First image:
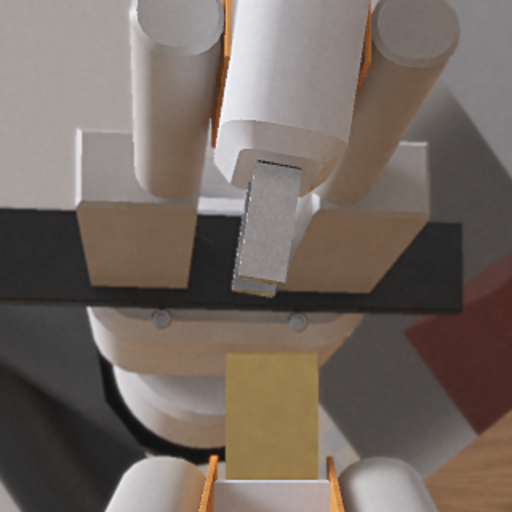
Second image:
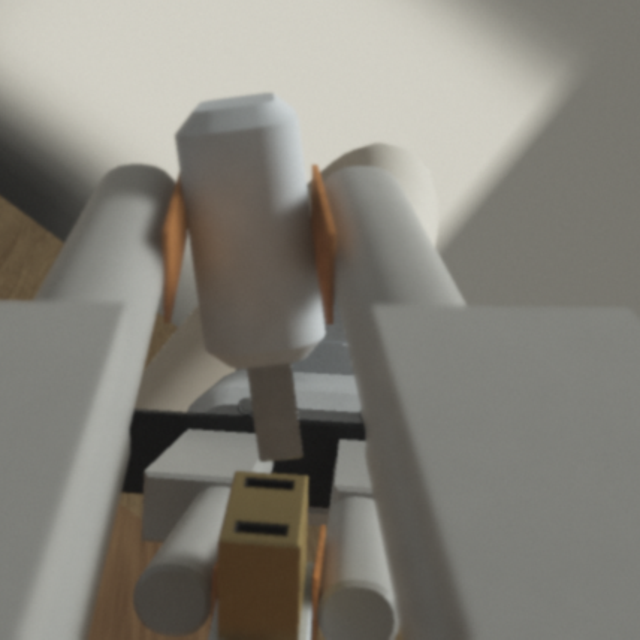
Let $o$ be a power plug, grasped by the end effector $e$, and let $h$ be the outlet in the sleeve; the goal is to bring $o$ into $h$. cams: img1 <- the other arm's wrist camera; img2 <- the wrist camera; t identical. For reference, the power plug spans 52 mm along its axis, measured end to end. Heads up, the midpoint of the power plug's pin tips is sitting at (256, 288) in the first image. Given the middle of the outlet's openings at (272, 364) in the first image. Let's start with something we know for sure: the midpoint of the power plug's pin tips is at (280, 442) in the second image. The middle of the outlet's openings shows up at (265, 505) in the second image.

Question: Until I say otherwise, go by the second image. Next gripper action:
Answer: Tilt the power plug's rear end 8° right and 6° to the near side, pivoting on its tip. Roll it 6° clockwise, as seen from its rear end. Move the power plug 2.1 mm left. Then push it straight in.
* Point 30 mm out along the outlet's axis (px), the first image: (272, 155)
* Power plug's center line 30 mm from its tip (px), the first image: (289, 75)
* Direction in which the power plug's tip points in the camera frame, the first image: [-0.15, 0.99, 0.02]
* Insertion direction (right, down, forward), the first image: [0.00, 1.00, -0.07]
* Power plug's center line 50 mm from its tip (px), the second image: (236, 113)
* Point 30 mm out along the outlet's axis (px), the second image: (268, 322)
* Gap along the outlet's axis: 10.8 mm
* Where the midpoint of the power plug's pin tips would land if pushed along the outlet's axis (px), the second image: (279, 506)
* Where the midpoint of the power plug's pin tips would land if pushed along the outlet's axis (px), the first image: (256, 364)

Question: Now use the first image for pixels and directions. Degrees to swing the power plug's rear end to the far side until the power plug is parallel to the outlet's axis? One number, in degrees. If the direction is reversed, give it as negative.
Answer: +6

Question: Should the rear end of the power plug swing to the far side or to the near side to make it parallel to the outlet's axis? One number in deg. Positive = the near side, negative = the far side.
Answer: -6
